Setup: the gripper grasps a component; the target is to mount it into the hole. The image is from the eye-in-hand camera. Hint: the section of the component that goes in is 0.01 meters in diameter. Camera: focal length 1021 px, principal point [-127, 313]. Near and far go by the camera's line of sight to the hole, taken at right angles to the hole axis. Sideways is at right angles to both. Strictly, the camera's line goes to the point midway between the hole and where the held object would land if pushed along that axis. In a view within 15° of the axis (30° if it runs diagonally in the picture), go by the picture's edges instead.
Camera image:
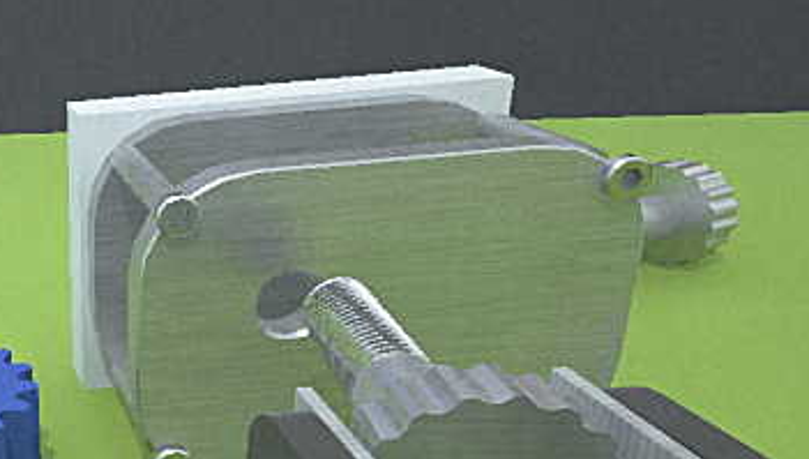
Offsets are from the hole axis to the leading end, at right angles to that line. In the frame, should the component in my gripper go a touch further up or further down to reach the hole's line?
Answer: down
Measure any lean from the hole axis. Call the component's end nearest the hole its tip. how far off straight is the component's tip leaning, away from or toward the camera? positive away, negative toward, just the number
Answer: +10°
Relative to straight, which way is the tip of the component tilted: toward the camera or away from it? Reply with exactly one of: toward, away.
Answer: away
